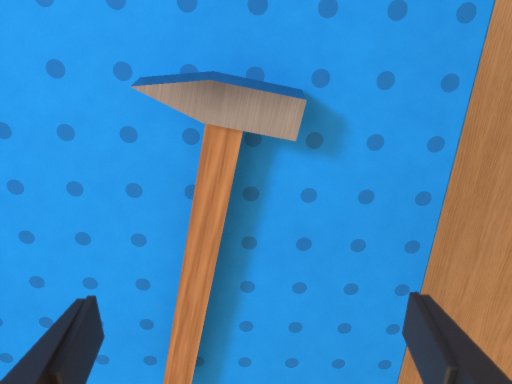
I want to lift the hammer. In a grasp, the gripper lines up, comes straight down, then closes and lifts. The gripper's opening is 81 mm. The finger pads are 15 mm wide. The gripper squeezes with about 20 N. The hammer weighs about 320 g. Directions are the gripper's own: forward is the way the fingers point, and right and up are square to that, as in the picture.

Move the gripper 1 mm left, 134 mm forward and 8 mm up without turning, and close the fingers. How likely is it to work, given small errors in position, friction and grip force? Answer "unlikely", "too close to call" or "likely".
too close to call

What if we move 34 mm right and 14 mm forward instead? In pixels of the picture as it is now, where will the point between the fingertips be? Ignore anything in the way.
(366, 279)

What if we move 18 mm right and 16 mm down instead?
(316, 357)

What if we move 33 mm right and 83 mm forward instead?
(328, 181)
